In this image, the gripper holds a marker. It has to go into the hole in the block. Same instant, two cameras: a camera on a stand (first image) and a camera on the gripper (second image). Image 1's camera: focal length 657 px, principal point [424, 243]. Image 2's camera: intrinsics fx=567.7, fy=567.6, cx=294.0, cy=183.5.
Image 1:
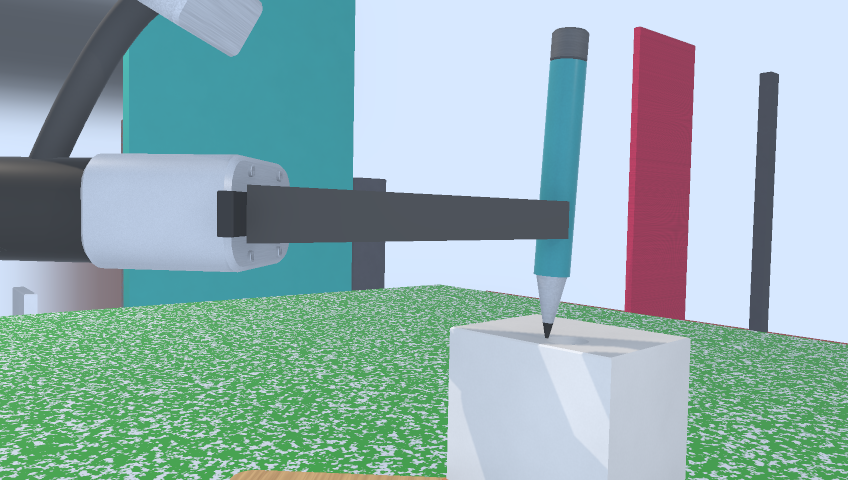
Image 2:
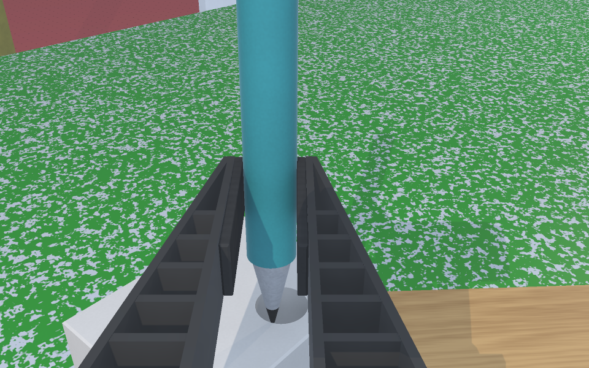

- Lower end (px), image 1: [546, 337]
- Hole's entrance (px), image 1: [566, 340]
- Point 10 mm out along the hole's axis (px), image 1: [567, 315]
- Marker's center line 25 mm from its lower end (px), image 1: [551, 276]
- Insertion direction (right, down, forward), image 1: [-0.02, 1.00, 0.05]
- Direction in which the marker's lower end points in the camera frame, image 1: [-0.07, 1.00, 0.06]
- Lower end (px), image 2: [272, 321]
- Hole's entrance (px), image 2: [281, 304]
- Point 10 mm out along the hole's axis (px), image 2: [281, 281]
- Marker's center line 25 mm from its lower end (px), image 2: [271, 255]
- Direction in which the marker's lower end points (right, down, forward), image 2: [0.00, 0.88, 0.47]
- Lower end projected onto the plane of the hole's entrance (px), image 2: [272, 321]
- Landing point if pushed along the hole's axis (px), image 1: [546, 338]
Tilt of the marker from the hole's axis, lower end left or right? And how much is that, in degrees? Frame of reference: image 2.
0°
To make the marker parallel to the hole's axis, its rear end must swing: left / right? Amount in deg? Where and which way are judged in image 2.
0°
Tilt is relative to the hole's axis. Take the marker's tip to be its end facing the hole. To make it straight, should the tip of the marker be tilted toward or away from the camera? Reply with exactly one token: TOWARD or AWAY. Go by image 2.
AWAY
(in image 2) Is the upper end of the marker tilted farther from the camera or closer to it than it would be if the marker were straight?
farther
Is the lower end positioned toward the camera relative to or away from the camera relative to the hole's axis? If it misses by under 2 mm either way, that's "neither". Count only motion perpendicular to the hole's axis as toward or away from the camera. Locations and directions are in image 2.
Toward
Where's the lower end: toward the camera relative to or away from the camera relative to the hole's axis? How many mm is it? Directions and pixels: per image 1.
1.9 mm away
